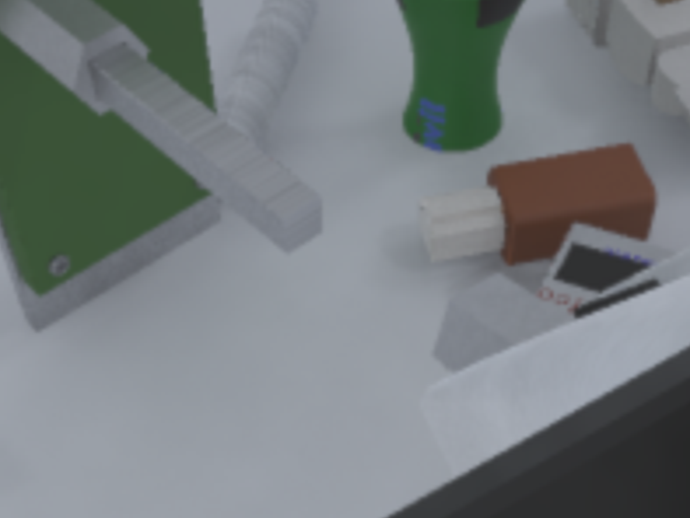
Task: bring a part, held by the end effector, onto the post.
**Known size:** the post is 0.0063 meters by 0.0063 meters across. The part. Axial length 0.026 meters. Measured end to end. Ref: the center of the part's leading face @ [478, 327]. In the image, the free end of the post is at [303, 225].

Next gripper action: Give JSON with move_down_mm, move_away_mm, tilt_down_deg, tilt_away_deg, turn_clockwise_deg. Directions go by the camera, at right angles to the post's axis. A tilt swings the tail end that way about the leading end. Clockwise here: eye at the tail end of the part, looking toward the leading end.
{"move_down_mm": 3.5, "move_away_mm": 4.6, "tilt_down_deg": 2, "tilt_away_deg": 17, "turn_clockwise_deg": 1}

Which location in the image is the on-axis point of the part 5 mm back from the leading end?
[505, 345]

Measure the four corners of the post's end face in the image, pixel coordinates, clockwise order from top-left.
[282, 218], [321, 194], [323, 232], [285, 255]

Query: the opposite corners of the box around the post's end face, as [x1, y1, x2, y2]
[282, 194, 323, 255]

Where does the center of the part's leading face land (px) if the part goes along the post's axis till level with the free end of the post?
[302, 188]

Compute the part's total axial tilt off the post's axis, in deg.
17 deg
